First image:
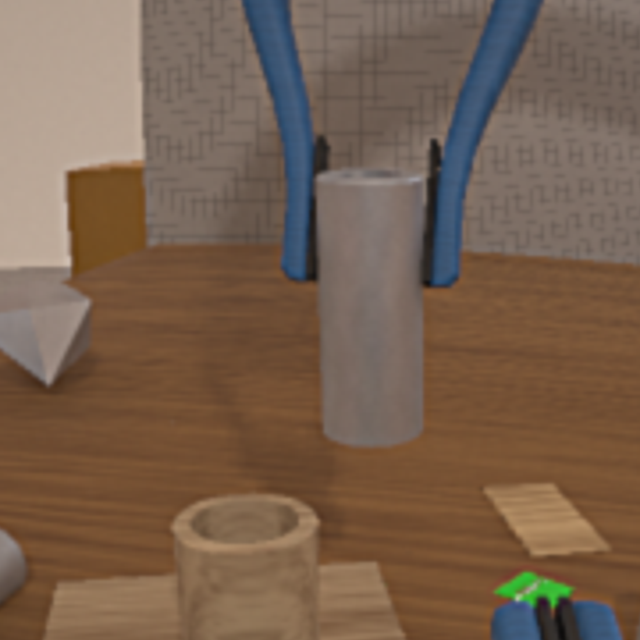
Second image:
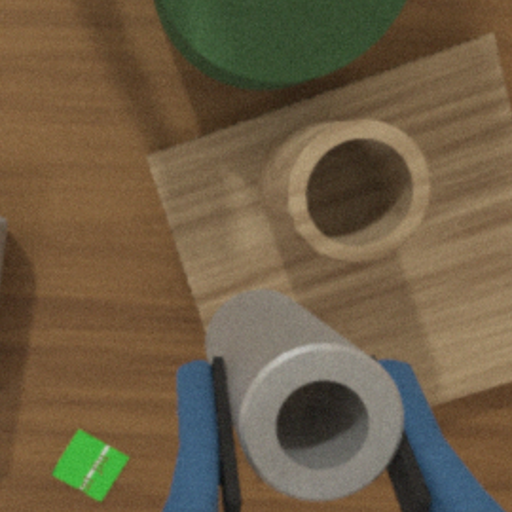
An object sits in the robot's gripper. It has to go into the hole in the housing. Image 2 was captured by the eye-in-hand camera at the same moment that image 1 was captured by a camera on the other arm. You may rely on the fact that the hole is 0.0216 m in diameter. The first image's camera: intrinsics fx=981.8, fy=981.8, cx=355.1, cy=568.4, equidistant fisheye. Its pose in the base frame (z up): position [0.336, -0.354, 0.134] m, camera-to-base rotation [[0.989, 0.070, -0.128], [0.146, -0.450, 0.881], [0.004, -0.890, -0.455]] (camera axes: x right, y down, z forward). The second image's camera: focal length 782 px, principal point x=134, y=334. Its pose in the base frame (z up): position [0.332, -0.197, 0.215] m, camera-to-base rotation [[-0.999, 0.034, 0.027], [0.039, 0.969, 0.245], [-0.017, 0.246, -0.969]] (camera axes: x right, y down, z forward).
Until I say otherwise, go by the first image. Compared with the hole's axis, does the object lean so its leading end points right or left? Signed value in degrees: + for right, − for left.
1
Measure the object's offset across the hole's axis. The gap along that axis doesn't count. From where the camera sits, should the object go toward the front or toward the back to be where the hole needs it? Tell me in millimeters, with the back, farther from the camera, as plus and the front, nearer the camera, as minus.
-22.9 mm
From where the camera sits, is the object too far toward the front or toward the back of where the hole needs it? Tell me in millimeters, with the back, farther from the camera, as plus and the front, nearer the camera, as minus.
+22.9 mm
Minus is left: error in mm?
26.4 mm
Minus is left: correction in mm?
-26.4 mm
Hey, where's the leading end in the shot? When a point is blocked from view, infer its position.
x=372, y=427
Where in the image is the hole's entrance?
x=244, y=520
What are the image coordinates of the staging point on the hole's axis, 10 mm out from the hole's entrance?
x=242, y=473
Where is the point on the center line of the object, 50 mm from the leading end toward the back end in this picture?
x=369, y=194
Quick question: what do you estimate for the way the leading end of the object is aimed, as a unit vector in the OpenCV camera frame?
[0.02, 0.86, 0.51]
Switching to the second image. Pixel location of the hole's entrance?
x=359, y=193
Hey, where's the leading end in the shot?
x=259, y=343
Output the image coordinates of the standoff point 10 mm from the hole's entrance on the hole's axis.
x=373, y=196
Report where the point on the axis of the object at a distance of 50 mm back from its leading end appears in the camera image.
x=315, y=416
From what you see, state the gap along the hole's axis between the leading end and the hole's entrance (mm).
11.1 mm
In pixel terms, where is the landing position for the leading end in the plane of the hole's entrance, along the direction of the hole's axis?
x=252, y=329
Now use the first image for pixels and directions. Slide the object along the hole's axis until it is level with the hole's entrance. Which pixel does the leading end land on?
x=372, y=475
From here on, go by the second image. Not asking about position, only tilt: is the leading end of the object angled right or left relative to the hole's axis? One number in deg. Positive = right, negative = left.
-1
